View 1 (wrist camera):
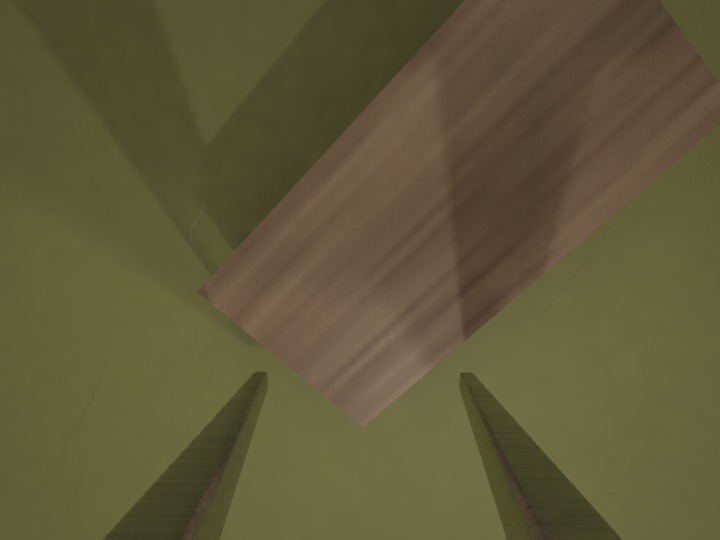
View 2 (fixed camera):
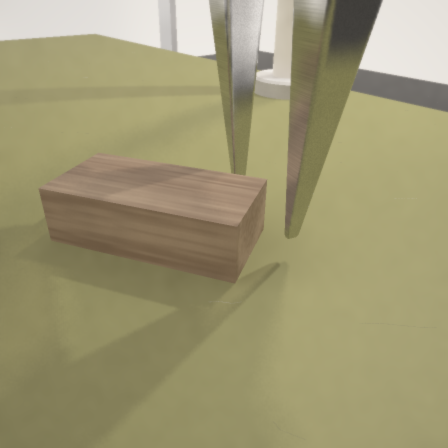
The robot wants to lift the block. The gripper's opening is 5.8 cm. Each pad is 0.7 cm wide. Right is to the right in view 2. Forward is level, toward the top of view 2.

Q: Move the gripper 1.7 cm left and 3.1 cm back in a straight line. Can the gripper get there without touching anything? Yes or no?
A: No
